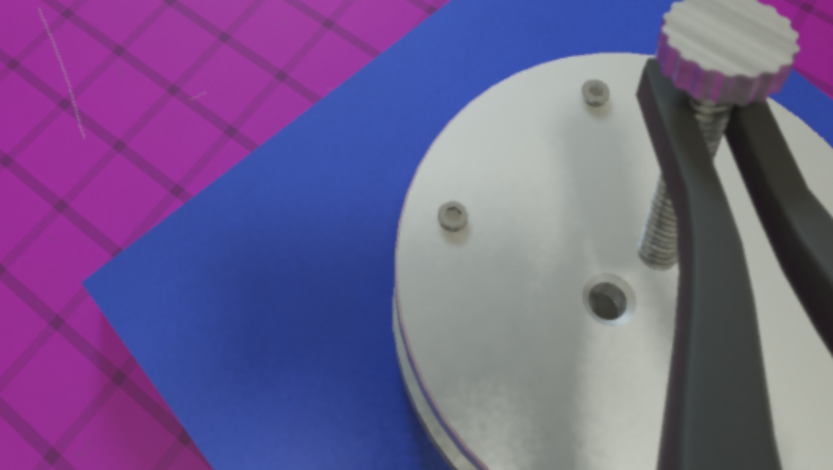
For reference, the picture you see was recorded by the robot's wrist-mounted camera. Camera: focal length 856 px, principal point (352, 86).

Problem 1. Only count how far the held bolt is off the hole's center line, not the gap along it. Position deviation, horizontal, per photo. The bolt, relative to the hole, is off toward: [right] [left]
Right
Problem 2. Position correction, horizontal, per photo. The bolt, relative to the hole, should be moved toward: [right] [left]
Left
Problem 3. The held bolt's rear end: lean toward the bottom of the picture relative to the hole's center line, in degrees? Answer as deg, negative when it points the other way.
-16.9
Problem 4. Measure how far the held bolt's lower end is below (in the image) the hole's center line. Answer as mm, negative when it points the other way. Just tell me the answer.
-1
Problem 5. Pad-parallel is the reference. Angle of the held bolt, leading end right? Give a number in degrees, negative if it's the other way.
1.6
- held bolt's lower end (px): (657, 254)
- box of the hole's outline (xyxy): [589, 280, 628, 318]
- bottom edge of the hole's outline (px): (612, 318)
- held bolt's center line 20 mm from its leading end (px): (692, 145)
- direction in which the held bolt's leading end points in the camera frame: [0.06, 0.71, 0.70]
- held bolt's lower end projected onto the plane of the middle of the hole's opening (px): (620, 295)
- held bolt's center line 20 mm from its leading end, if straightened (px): (712, 194)
